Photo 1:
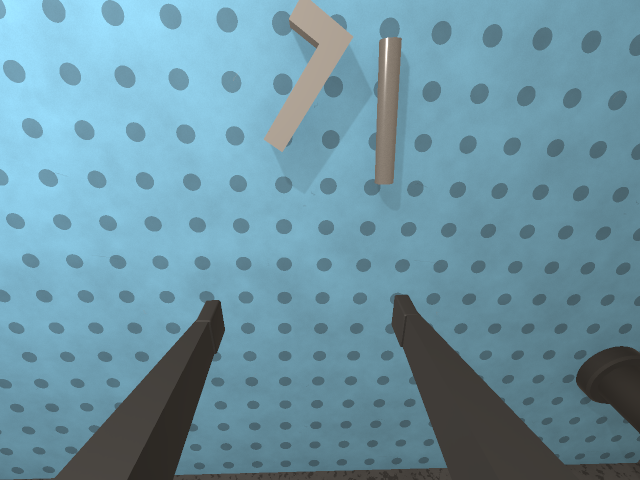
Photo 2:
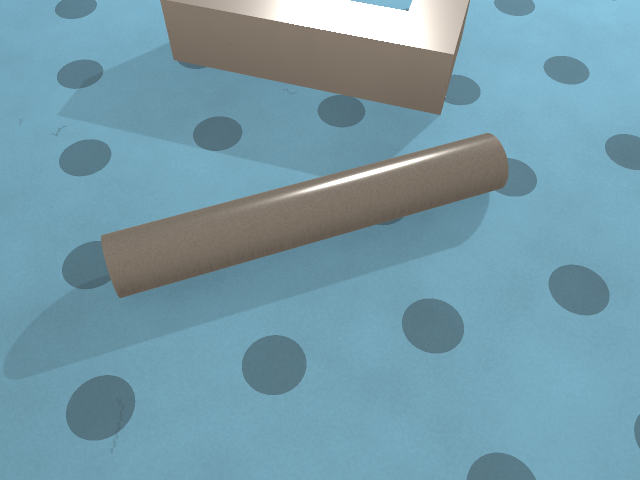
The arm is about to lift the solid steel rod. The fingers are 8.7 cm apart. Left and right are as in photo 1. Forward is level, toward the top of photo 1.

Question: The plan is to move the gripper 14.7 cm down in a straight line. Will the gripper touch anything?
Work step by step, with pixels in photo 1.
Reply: Path of the gripper's tip: (308, 312) to (306, 217)
Height above the table: 17.4 cm to 2.7 cm
Nothing is in the way.
Answer: No.
